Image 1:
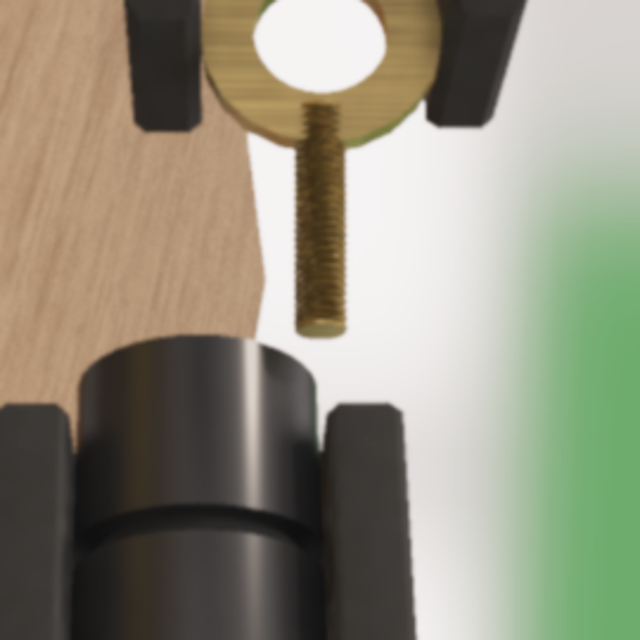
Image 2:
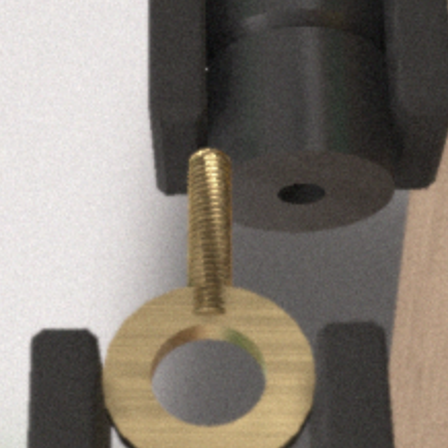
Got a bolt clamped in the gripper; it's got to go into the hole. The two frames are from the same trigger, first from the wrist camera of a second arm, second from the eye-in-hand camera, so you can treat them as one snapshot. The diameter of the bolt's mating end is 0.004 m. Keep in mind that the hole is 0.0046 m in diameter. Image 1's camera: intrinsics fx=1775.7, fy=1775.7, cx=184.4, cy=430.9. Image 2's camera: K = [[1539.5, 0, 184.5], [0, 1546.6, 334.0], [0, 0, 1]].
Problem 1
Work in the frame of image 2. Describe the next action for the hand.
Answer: Tilt the bolt's back end 11° away from the viewer, pivoting on its tip. Move the bolt 8.5 mm to the right and 8.5 mm away from the viewer. Then guide it straight in.
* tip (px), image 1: (320, 332)
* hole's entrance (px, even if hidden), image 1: (197, 393)
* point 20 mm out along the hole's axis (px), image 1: (196, 170)
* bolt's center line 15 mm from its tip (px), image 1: (320, 137)
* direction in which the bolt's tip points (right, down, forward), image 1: [-0.02, 0.96, -0.27]
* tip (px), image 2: (210, 161)
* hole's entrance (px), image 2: (301, 194)
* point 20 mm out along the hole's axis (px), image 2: (310, 391)
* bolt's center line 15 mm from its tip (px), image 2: (209, 300)
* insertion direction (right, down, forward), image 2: [-0.01, -0.94, 0.35]
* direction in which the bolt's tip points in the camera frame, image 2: [0.01, -0.86, 0.52]
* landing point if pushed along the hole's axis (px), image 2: (210, 156)
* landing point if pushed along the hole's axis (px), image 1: (320, 338)
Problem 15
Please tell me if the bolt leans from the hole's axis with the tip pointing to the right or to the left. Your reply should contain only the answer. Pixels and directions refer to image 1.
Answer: left
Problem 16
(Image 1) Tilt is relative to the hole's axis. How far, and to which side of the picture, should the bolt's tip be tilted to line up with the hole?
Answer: 2° to the right
